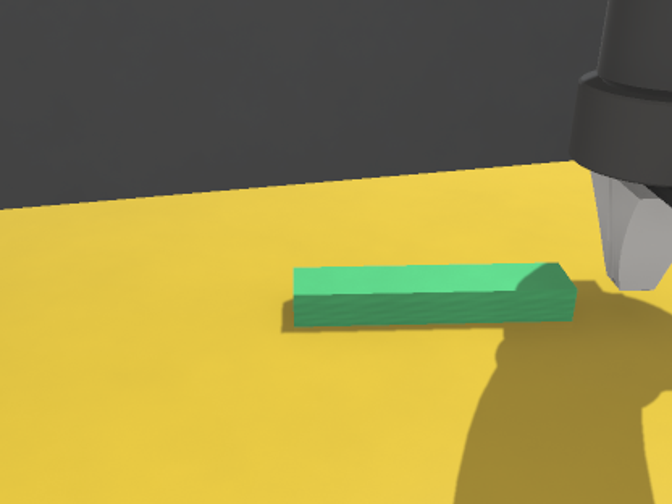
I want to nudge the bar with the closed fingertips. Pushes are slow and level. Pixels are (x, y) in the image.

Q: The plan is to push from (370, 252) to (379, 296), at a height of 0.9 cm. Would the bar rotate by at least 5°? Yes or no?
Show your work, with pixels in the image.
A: In the image, it goes mostly down.
The center of mass is at (430, 293).
The push's line passes left of the center of mass.
Pushing down, left of the center of mass, turns it counterclockwise.
Answer: Yes
